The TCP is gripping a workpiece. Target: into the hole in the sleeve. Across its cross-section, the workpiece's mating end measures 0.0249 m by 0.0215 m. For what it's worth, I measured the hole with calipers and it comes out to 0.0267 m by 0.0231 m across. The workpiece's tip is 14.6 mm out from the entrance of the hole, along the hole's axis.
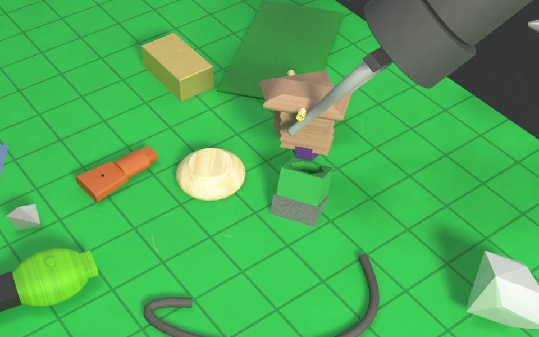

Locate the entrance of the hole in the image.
[307, 167]
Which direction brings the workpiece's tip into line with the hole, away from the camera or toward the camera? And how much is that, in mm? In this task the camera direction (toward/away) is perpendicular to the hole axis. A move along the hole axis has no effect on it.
Unclear from this view: somewhere between 0.0 mm and 10.0 mm away. I'd look again from closer, or from another side.
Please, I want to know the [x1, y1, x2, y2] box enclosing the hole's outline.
[291, 161, 323, 173]
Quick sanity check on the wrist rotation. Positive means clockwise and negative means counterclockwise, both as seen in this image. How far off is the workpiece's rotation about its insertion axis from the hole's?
-5°
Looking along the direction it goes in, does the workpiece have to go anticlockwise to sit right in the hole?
No
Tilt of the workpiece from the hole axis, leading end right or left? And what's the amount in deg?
right, 7 degrees
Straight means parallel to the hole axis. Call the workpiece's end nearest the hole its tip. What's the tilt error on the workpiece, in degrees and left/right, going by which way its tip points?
7° right
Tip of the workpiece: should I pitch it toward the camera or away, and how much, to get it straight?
Toward, 24°
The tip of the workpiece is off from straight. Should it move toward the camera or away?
toward
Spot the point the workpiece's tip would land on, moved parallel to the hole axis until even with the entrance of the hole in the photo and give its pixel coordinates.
[303, 168]
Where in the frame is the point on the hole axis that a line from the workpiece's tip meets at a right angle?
[310, 149]
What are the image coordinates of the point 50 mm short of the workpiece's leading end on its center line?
[308, 97]
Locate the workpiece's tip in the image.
[306, 150]
